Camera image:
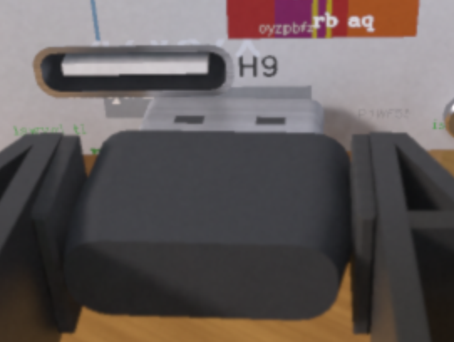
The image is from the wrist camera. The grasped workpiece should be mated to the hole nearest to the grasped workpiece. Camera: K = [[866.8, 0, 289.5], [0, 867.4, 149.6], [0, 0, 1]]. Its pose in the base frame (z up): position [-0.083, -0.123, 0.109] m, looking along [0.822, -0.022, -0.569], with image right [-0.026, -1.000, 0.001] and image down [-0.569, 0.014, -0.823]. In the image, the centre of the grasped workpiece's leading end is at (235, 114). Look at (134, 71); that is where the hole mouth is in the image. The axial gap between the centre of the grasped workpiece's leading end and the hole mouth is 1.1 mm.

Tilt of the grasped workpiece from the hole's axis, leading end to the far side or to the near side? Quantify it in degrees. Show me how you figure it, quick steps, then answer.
Leading end at (235, 114)
30 mm back along its center line: (202, 270)
If it were straight, that would be at (228, 278)
The difference has a component of 4.2 px to the near side
At about 7.64 px/mm, that's 4.2 / 7.64 = 0.5 mm
Its tail end leans asin(0.5 / 30) = 1° that way, so its leading end points to the far side
Answer: Far side, 1°
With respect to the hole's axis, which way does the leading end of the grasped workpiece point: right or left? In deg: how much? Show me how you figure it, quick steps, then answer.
Leading end at (235, 114)
30 mm back along its center line: (202, 270)
If it were straight, that would be at (228, 278)
The difference has a component of 26.3 px left
At about 10.26 px/mm, that's 26.3 / 10.26 = 2.6 mm
Its tail end leans asin(2.6 / 30) = 5° that way, so its leading end points right
Answer: Right, 5°
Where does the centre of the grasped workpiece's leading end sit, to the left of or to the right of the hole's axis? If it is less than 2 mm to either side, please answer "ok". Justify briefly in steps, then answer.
Leading end at (235, 114), hole at (134, 71)
Gap along the axis ≈ 1.1 mm
Pushed straight in, it lands at (236, 110)
Its miss has a component of 106.1 px right
Scale that way ≈ 8.05 px/mm
Offset = 106.1 / 8.05 = 13.2 mm
Answer: Right
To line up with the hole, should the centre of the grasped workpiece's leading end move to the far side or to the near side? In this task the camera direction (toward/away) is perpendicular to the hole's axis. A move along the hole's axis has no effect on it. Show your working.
Leading end at (235, 114), hole at (134, 71)
Gap along the axis ≈ 1.1 mm
Pushed straight in, it lands at (236, 110)
Its miss has a component of 22.9 px to the far side
Scale that way ≈ 6.85 px/mm
Offset = 22.9 / 6.85 = 3.3 mm
Answer: Near side
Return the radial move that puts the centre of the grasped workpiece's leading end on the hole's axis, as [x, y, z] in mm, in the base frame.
[0.0, 12.3, 5.7]
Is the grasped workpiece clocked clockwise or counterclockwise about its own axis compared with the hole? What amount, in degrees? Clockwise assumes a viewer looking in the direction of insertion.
Counterclockwise, 1°
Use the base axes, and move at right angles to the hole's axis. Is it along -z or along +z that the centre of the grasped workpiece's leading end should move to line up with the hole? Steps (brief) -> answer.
Move right ≈ -13.2 mm, along [0.00, -0.98, -0.19]
Move to the far side ≈ -3.3 mm, along [0.00, 0.19, -0.98]
z: -13.2 × -0.19 + -3.3 × -0.98 = 5.7 mm
Answer: +z
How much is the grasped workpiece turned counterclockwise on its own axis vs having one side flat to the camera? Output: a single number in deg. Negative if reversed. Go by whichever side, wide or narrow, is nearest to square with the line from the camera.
+13
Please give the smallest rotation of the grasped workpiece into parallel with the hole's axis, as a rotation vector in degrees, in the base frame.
[0, -2, 5]
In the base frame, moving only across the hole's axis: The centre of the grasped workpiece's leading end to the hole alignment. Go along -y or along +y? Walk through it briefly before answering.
Move right ≈ -13.2 mm, along [0.00, -0.98, -0.19]
Move to the far side ≈ -3.3 mm, along [0.00, 0.19, -0.98]
y: -13.2 × -0.98 + -3.3 × 0.19 = 12.3 mm
Answer: +y
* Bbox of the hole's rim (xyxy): [41, 51, 226, 92]
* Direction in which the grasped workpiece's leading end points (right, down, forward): [0.05, -0.54, 0.84]
